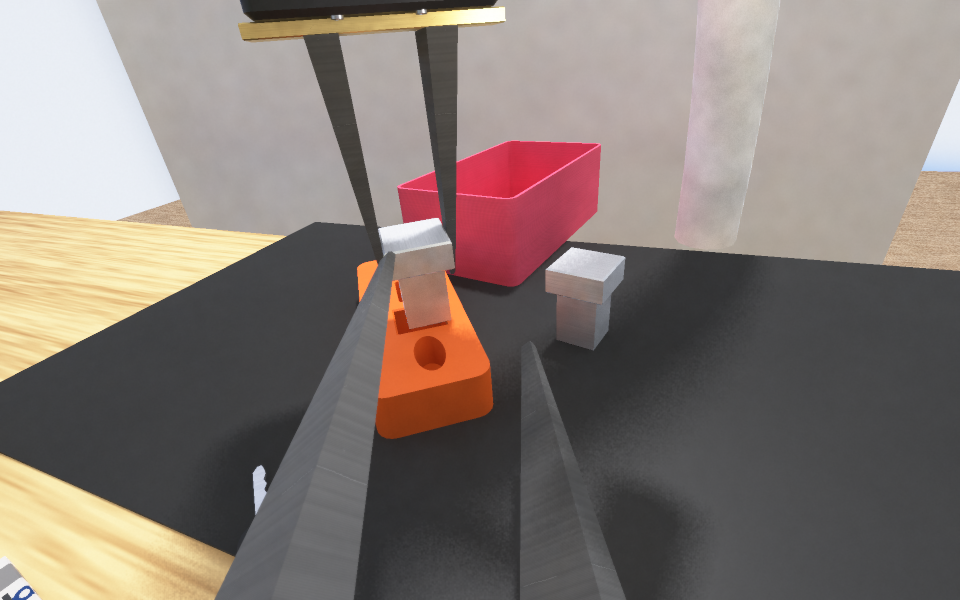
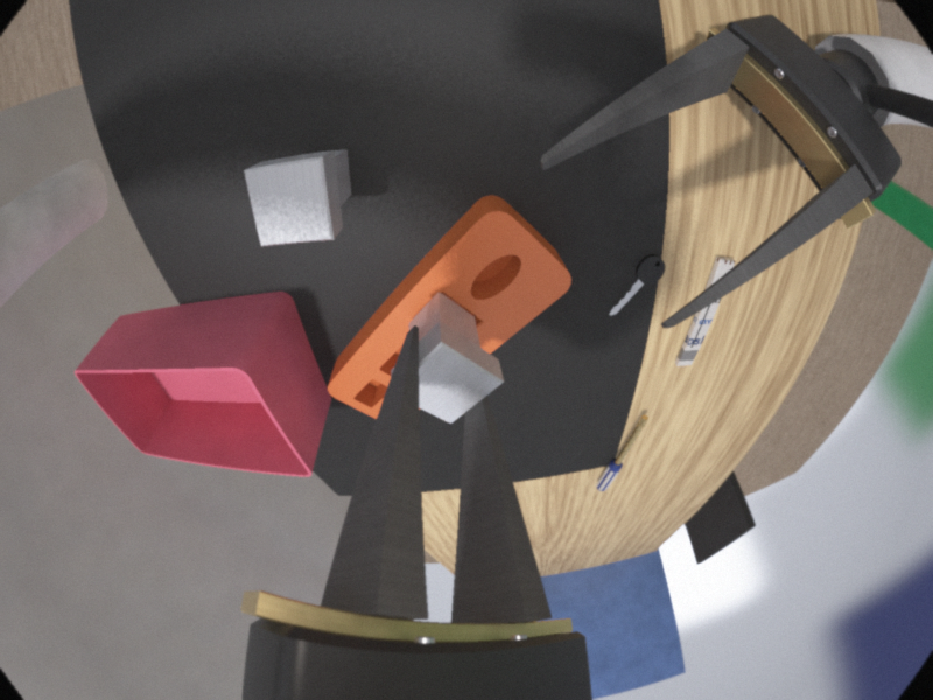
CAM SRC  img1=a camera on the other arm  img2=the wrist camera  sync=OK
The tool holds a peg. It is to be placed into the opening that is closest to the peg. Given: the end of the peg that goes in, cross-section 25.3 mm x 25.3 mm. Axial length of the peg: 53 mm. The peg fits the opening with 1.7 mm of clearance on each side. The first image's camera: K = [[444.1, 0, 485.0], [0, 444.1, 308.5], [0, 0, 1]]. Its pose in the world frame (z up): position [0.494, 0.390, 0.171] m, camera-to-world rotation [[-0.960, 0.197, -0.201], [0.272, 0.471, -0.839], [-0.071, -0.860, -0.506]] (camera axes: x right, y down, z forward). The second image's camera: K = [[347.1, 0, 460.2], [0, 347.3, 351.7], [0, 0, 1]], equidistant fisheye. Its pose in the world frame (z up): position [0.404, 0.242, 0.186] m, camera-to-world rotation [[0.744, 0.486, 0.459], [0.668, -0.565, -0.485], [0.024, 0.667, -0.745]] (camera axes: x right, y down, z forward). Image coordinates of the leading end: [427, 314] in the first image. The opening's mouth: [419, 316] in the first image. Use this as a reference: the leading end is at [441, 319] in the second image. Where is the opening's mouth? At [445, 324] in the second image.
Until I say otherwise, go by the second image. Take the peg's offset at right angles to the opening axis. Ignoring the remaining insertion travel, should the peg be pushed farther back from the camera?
Yes.
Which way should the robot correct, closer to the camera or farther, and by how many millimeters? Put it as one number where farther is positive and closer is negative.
+5.1 mm
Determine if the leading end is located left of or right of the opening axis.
left
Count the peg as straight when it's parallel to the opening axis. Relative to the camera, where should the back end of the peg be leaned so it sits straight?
Away from the camera
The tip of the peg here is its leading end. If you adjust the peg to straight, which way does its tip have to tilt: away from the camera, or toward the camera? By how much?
Toward the camera, 2 degrees
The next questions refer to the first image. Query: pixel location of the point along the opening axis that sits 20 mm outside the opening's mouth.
[414, 288]
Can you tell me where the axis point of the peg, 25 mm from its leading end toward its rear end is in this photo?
[420, 278]
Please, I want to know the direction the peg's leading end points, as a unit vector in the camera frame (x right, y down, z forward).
[0.07, 0.82, 0.57]
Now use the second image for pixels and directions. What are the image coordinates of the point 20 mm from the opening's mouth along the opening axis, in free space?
[445, 347]
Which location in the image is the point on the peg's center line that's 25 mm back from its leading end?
[443, 347]
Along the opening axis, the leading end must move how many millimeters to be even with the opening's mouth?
2.2 mm
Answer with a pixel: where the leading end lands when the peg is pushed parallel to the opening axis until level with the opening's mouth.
[441, 316]
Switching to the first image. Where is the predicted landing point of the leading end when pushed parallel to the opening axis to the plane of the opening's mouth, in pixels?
[427, 317]
